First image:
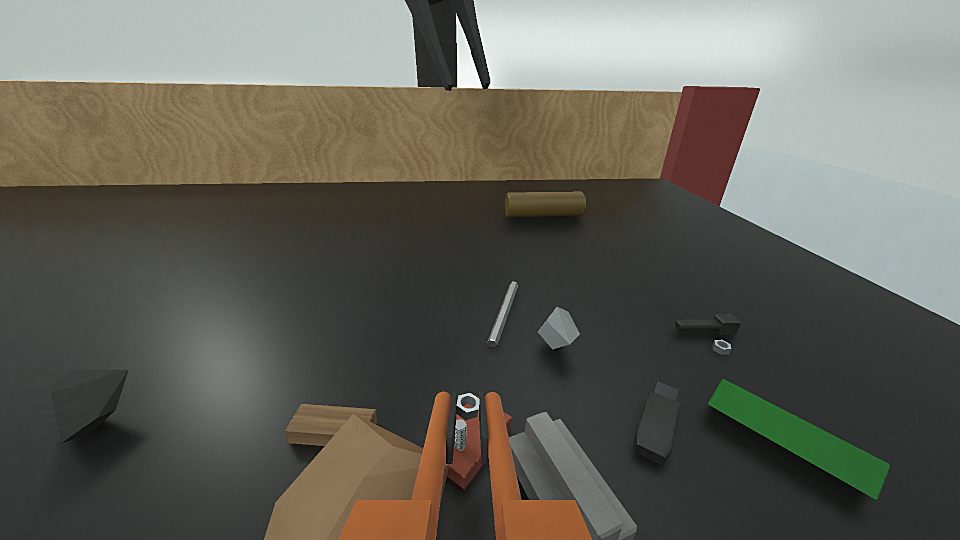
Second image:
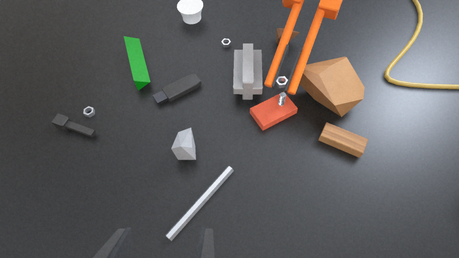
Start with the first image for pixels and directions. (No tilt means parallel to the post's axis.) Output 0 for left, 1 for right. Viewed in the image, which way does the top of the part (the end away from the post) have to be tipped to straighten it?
0
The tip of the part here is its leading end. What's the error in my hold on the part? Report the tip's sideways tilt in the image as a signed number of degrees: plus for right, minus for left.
-6°
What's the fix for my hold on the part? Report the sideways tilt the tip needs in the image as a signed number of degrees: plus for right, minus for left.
6°
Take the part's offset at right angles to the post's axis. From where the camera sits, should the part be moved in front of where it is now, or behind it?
behind
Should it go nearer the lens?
No
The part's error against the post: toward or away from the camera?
Toward
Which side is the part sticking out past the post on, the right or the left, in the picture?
right
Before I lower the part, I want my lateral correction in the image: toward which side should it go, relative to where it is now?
The left.
